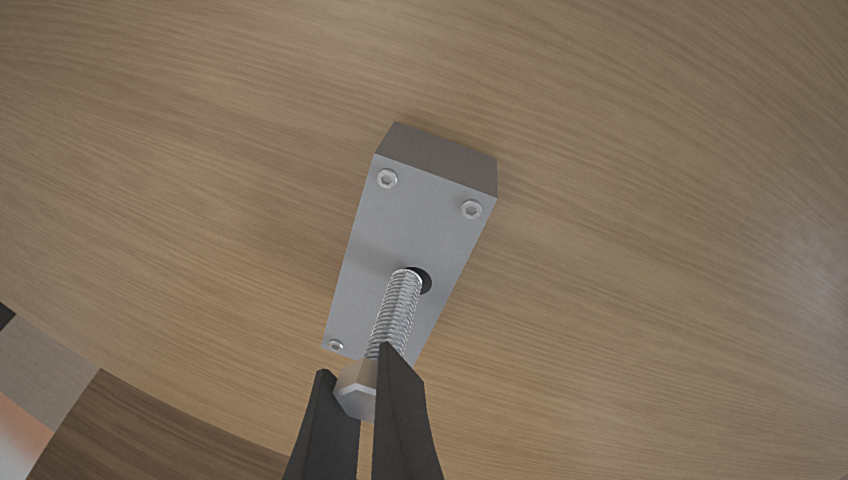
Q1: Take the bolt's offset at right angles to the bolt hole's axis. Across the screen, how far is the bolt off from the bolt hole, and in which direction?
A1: 2.3 mm to the left

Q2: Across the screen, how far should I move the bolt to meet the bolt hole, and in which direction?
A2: 2.3 mm to the right

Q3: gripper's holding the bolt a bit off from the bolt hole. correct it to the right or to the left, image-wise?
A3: to the right

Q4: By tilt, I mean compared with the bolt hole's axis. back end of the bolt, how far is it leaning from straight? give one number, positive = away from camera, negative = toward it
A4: +3.3°

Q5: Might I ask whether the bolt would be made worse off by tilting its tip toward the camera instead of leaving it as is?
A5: Yes

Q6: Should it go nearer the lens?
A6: No

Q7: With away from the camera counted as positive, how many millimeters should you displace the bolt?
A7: 1.8 mm
